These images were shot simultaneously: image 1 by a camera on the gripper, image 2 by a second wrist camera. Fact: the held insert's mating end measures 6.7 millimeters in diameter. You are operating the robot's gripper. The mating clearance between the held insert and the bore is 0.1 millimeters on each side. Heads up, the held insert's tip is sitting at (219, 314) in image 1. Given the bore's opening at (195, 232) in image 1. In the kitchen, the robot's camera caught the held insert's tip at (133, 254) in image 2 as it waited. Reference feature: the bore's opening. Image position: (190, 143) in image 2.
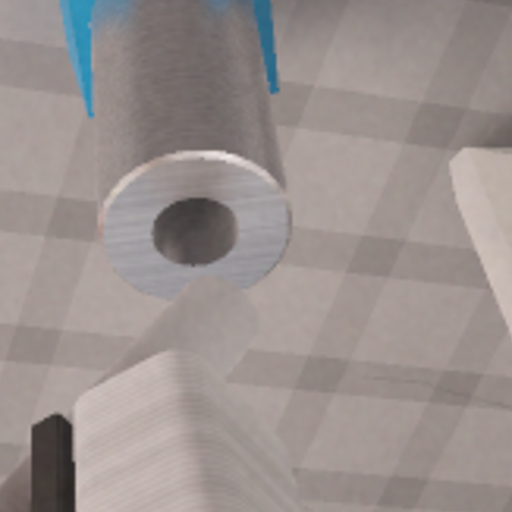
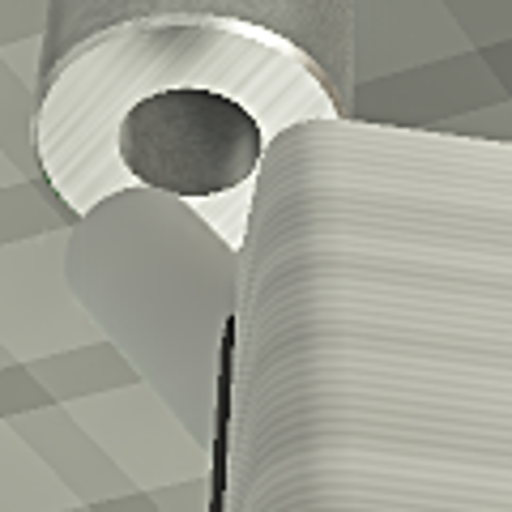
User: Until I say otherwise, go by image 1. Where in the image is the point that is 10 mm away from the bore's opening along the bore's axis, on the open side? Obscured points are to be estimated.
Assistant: (204, 317)
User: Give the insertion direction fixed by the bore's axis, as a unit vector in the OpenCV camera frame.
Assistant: [0.00, -0.61, 0.79]
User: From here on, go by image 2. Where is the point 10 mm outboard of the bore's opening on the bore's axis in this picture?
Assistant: (177, 292)
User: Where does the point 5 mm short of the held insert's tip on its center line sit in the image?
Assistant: (174, 298)
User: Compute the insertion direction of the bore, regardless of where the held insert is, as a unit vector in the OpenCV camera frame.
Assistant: [0.00, -0.61, 0.79]
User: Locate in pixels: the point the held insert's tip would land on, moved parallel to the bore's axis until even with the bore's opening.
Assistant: (145, 138)
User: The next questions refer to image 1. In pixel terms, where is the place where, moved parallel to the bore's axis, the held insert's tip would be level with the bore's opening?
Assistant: (211, 248)
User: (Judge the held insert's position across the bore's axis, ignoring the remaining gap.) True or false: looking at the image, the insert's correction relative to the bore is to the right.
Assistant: False
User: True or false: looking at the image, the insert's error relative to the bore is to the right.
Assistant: True
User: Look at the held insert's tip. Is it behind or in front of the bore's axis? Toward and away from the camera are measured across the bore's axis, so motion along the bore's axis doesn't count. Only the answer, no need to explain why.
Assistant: Behind
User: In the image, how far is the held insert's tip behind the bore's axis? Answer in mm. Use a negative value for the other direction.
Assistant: +1.8
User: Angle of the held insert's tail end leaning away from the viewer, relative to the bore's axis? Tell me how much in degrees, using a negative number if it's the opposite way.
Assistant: -9.9
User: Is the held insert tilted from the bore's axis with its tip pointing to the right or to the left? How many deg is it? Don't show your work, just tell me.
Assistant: Right, 30.2°
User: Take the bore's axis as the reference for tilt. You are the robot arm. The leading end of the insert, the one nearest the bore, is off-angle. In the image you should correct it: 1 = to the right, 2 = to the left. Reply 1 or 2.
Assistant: 2
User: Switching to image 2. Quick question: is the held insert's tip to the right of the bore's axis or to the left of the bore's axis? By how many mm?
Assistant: Left, 2.1 mm
